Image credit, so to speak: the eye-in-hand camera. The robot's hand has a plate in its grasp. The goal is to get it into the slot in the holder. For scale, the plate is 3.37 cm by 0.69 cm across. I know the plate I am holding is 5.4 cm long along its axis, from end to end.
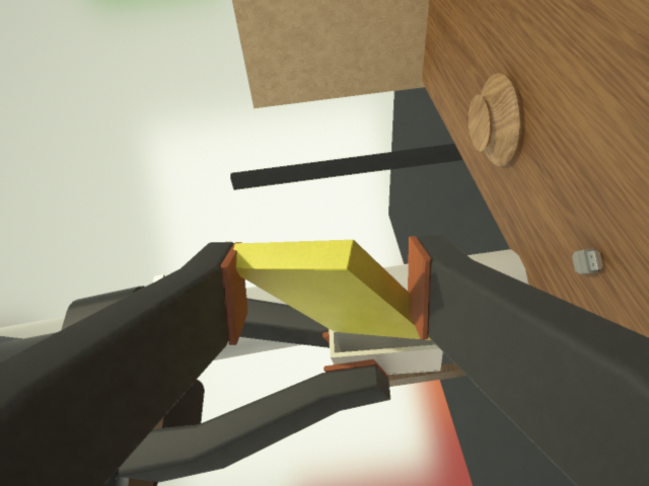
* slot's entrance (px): [384, 338]
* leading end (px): [382, 325]
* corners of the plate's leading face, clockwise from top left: [338, 311], [435, 317], [432, 340], [334, 331]
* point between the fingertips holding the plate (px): [326, 275]
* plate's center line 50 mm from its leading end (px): [295, 262]
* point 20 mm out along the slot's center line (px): [380, 314]
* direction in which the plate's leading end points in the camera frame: [0.50, 0.43, 0.76]
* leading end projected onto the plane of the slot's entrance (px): [384, 338]

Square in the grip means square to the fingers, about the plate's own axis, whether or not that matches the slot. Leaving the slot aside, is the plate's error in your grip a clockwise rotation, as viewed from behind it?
Yes

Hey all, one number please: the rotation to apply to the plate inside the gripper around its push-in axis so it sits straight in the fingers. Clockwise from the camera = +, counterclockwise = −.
-16°

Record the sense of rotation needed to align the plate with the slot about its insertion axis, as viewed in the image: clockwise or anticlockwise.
anticlockwise

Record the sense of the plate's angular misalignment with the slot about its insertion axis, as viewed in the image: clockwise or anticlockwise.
clockwise

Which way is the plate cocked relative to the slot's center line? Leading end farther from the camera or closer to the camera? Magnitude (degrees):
0 degrees

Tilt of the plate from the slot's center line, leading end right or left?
right
